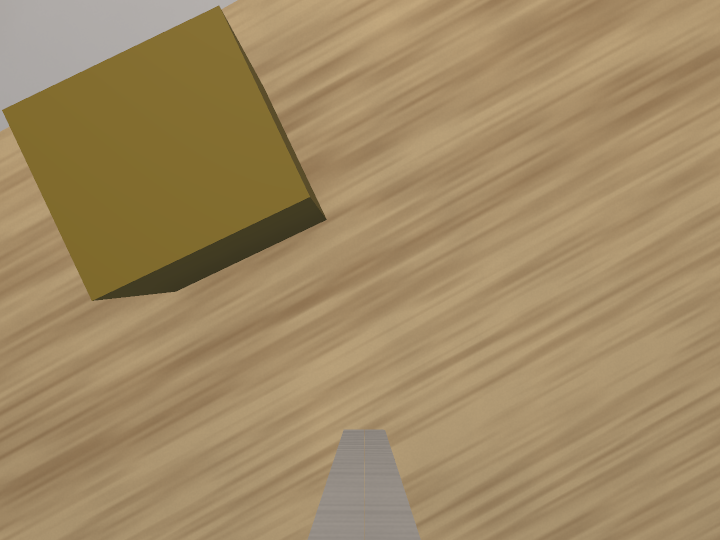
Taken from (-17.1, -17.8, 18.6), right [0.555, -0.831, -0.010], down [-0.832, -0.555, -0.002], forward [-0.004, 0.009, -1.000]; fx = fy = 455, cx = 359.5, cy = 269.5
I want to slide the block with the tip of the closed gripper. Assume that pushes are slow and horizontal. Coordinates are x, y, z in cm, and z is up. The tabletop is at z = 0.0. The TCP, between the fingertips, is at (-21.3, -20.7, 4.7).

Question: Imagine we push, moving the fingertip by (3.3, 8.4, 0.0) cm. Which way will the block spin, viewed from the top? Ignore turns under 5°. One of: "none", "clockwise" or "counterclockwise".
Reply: none

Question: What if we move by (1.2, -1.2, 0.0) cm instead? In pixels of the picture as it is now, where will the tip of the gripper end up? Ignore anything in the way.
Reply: (419, 426)

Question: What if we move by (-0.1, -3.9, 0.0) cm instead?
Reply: (468, 512)

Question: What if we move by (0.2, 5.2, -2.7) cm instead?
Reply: (247, 327)
